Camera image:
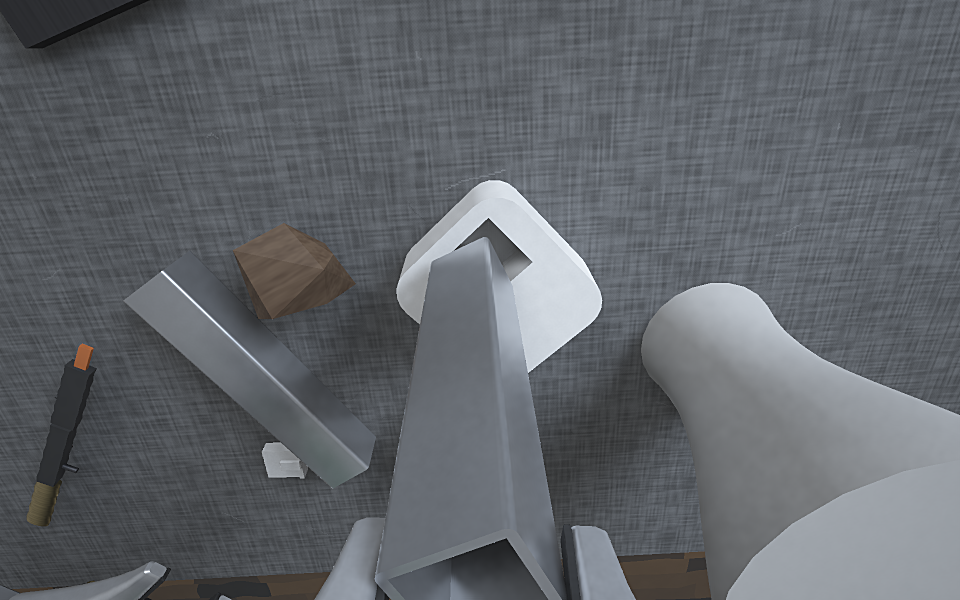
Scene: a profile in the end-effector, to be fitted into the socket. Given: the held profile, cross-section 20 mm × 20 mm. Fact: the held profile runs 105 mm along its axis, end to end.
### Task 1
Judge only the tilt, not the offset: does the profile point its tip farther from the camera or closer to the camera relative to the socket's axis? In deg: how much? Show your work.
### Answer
Tip at (472, 275)
50 mm back along its center line: (473, 364)
If it were straight, that would be at (473, 364)
The difference has a component of 0.0 px farther from the camera
At about 3.69 px/mm, that's 0.0 / 3.69 = 0.0 mm
Its tail end leans asin(0.0 / 50) = 0° that way
=> 0 degrees

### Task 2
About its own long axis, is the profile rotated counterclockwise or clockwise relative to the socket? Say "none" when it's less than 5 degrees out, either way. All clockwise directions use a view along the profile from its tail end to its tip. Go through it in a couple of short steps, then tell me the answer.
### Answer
Across its tip, its midline runs from (443, 288) to (500, 262)
Matched to the socket, that would run from (449, 296) to (495, 255)
So it's rolled about 18° clockwise
=> clockwise

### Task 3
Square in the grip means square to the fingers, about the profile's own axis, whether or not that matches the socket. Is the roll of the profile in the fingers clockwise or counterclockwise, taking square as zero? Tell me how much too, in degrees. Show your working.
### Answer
Across its tip, its midline runs from (443, 288) to (500, 262)
Square in the fingers, that would run from (440, 275) to (503, 276)
So it's rolled about 27° counterclockwise
=> counterclockwise, 27 degrees

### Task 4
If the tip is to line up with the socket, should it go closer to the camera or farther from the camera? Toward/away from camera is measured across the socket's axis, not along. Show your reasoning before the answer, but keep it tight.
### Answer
Tip at (472, 275), socket at (487, 261)
Gap along the axis ≈ 5.6 mm
Pushed straight in, it lands at (472, 268)
Its miss has a component of 6.4 px farther from the camera
Scale that way ≈ 2.86 px/mm
Offset = 6.4 / 2.86 = 2.2 mm
=> closer
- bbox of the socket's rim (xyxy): [441, 217, 533, 302]
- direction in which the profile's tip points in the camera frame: [-0.02, -0.44, 0.90]
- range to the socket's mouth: 16.7 cm
